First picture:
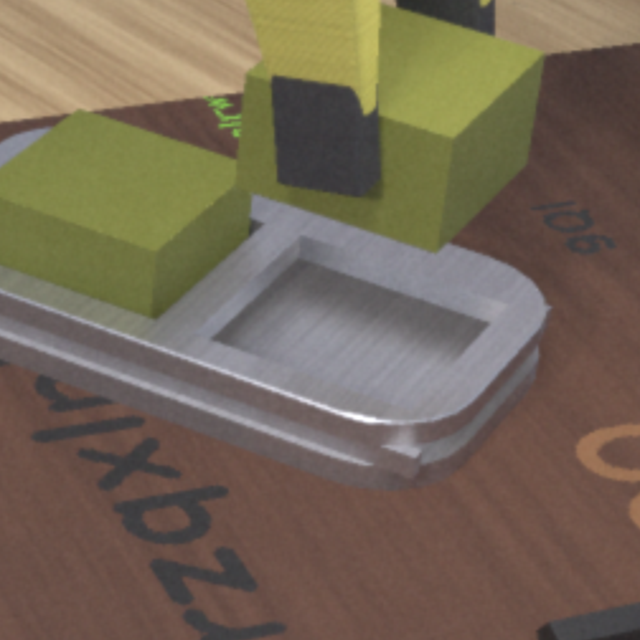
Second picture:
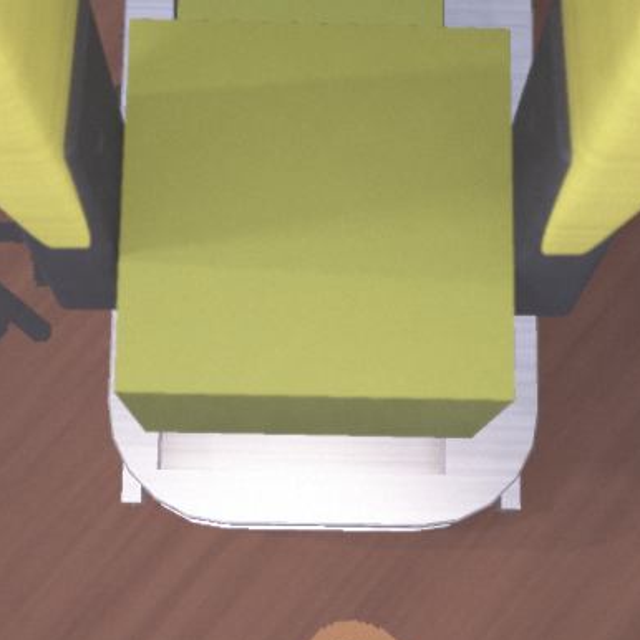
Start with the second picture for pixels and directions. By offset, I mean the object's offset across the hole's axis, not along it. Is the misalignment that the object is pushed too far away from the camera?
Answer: No
